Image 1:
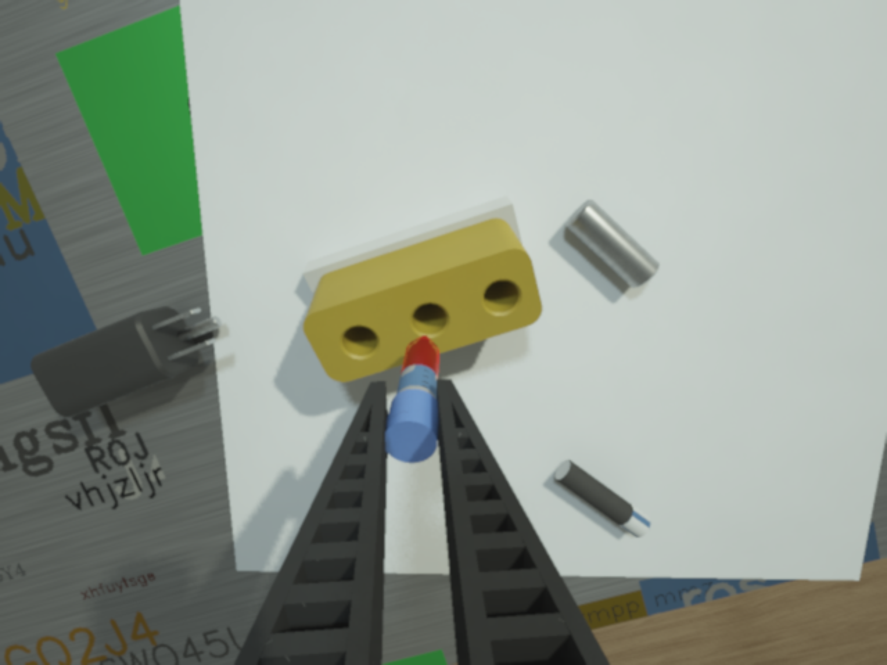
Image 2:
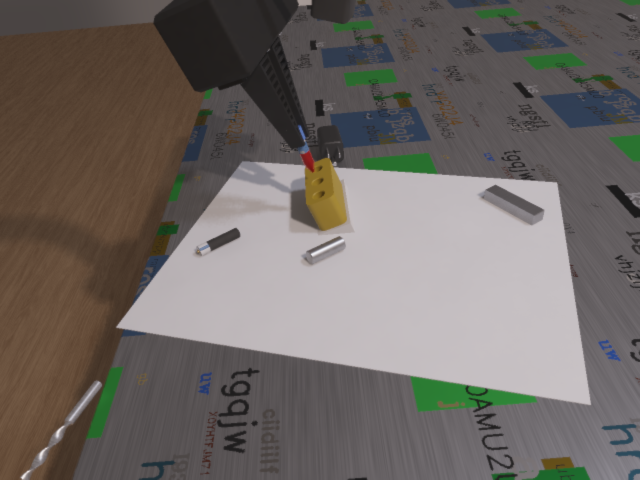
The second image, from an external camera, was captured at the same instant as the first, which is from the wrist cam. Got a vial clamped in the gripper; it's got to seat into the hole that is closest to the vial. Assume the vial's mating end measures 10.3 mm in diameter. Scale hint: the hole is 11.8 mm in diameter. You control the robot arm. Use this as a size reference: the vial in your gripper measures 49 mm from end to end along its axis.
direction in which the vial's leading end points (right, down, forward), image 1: [0.03, -0.47, 0.88]
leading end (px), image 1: (424,338)
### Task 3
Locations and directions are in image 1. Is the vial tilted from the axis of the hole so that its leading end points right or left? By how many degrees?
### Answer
right, 6°
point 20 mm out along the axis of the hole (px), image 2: (309,165)
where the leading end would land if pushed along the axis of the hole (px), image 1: (423,323)
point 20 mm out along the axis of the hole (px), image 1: (433,352)
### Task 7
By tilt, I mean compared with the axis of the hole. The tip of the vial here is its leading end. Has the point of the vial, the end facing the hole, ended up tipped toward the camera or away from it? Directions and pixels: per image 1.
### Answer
Away from it
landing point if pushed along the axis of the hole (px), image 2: (317,180)
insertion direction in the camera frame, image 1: [-0.08, -0.49, 0.87]
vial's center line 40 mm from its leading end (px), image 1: (413,418)
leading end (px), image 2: (313,172)
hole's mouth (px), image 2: (317,181)
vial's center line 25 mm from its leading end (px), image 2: (303,150)
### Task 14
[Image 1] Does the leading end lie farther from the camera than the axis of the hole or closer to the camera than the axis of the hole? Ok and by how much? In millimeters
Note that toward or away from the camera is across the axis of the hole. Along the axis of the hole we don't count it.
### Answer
farther, 0.9 mm
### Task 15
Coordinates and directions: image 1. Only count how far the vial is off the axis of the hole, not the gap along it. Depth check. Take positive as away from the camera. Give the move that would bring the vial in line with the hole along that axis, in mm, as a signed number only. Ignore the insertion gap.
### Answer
-0.9
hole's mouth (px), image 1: (429,320)
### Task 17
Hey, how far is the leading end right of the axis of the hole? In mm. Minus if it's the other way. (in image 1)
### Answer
-2.2
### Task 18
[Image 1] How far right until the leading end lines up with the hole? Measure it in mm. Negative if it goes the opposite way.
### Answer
2.2
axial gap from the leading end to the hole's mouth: 10.0 mm
